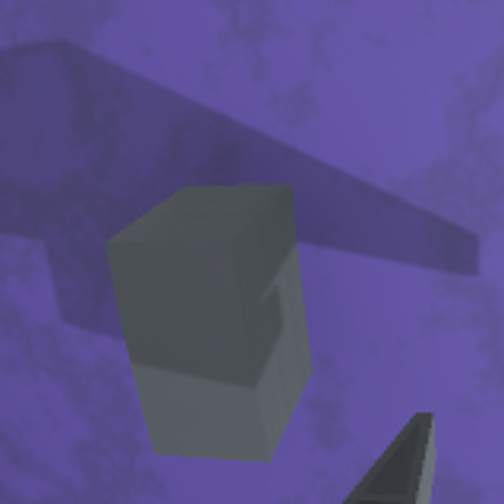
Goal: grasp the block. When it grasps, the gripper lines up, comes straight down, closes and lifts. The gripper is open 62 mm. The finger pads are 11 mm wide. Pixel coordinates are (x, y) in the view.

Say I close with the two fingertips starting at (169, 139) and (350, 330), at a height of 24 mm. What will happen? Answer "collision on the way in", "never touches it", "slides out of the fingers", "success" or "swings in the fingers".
slides out of the fingers
